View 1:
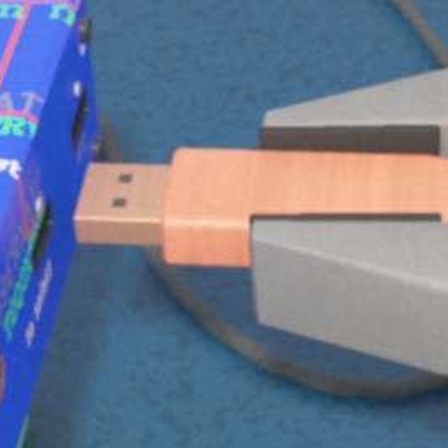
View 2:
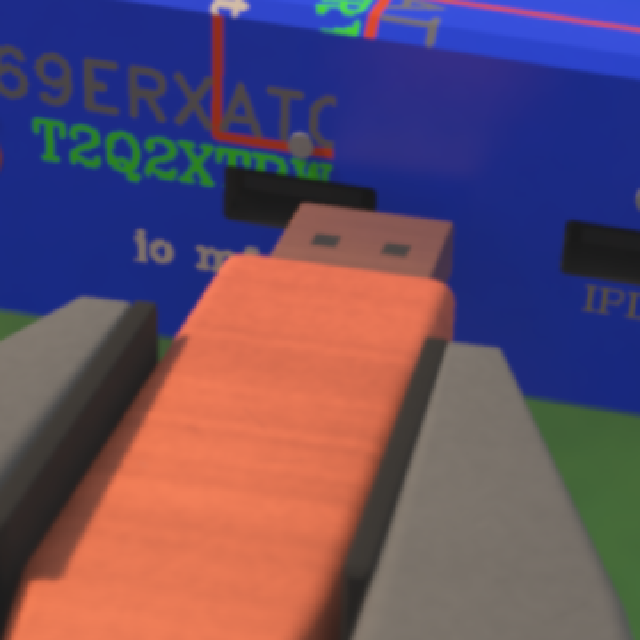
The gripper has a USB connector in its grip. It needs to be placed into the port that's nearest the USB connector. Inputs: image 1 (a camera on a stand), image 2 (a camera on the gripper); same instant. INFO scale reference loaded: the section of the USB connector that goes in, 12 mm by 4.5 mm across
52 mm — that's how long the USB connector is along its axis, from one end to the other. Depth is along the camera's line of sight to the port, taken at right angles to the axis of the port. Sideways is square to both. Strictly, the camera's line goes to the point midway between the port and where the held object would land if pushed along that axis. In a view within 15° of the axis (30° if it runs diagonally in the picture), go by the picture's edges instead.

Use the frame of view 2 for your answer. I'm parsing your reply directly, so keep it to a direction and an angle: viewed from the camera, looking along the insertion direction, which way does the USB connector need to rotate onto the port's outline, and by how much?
clockwise 2°

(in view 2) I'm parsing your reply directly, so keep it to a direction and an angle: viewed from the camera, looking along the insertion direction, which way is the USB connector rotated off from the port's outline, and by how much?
counterclockwise 2°

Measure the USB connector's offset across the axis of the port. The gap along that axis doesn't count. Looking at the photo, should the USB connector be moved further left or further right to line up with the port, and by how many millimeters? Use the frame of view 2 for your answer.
Further left, 6.5 mm
